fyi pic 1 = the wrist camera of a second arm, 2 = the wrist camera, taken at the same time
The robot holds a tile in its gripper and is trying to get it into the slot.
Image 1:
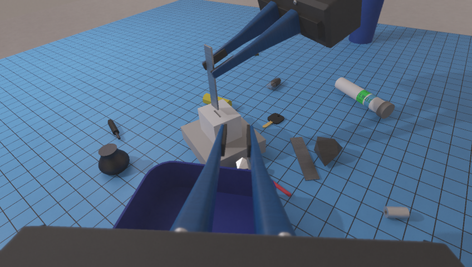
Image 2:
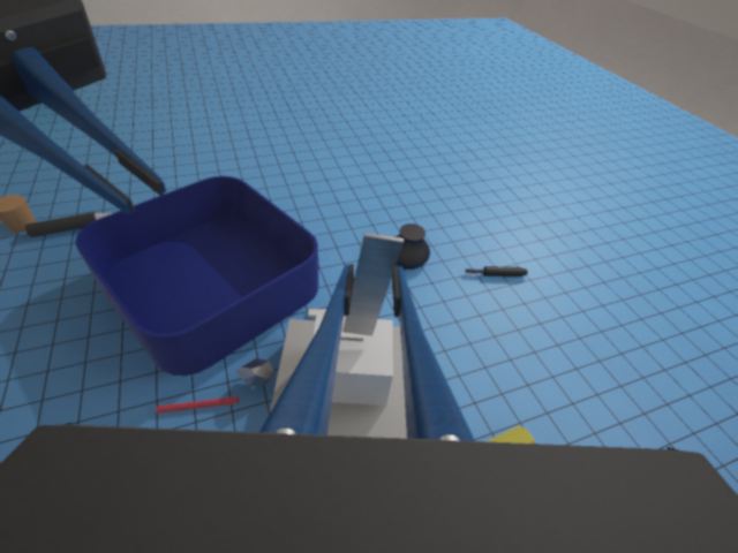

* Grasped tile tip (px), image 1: [215, 107]
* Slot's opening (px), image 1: [217, 113]
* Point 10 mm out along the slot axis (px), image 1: [216, 107]
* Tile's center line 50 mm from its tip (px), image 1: [210, 70]
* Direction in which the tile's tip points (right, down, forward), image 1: [0.06, 0.83, 0.55]
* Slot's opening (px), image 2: [348, 338]
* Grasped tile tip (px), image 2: [357, 332]
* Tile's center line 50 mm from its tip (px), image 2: [372, 278]
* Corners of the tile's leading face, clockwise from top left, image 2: [342, 329], [372, 333], [372, 336], [342, 332]
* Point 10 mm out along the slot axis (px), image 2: [349, 328]
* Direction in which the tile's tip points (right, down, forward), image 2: [-0.17, 0.64, 0.75]
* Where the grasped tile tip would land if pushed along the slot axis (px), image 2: [356, 339]
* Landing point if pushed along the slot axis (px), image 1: [215, 111]
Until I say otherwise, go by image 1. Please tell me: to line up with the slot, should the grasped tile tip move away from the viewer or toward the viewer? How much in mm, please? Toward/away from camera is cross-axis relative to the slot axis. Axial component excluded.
Toward, 4.7 mm
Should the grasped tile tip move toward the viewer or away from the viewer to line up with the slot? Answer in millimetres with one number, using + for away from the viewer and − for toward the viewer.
-4.7
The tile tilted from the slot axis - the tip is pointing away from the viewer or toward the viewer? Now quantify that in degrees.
Toward, 6 deg
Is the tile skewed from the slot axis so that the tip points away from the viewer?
No
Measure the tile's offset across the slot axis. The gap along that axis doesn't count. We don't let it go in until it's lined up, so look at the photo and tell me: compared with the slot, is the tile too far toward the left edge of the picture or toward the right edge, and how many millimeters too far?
Toward the left edge, 1.9 mm
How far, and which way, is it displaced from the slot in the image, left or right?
1.9 mm left
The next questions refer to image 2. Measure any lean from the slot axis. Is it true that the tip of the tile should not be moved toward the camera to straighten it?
No
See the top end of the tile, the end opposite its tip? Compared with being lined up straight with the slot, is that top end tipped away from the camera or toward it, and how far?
Toward the camera, 3 degrees.
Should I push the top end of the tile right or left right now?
Left
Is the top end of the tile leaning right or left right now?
Right
